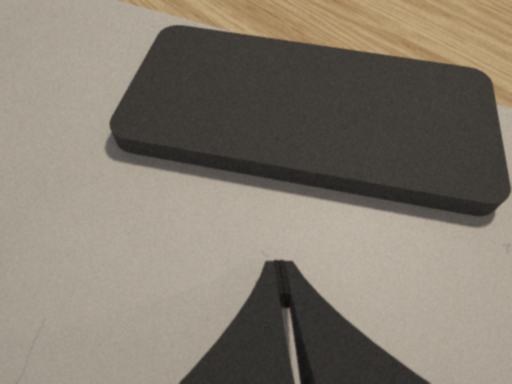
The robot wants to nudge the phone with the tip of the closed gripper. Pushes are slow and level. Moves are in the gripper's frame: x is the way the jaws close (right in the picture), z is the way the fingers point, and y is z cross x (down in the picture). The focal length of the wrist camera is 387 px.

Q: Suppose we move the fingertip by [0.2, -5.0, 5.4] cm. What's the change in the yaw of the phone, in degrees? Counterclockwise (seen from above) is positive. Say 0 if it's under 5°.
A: -14

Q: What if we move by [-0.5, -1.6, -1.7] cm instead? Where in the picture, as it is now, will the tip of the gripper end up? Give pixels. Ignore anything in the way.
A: [265, 242]

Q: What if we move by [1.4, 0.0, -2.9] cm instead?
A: [334, 313]
